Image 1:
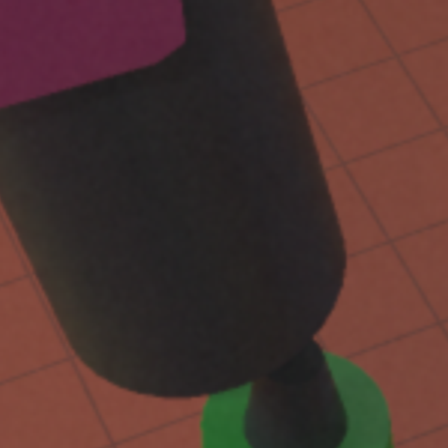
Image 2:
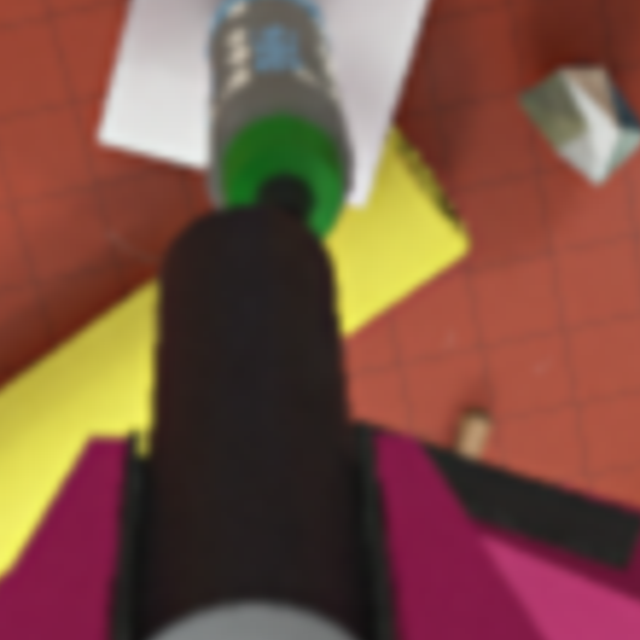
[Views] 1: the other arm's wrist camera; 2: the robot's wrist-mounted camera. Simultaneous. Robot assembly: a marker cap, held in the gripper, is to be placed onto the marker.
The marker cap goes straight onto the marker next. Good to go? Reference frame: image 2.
No. Swing the marker cap's back end 9.6° to the near side, pivoting on its leading end. Shift the marker cap 3.9 mm right and 4.0 mm to the near side. Then slide it straight on.
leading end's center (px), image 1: [201, 278]
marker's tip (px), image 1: [291, 358]
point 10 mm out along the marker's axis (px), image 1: [284, 244]
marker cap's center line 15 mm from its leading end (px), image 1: [133, 101]
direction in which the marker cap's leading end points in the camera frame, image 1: [0.18, 0.53, 0.83]
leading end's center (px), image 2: [247, 282]
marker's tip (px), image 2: [286, 224]
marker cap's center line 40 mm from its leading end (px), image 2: [251, 560]
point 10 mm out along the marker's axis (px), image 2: [290, 261]
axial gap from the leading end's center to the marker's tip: 3.9 mm
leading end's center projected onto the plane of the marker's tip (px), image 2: [247, 267]
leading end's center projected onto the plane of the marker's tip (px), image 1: [206, 322]
